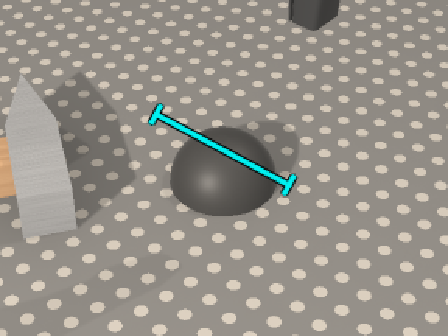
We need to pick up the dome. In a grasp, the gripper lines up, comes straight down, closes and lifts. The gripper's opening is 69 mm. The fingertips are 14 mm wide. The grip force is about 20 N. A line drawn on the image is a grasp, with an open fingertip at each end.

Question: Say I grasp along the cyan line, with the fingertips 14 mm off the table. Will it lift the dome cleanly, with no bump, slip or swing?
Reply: No
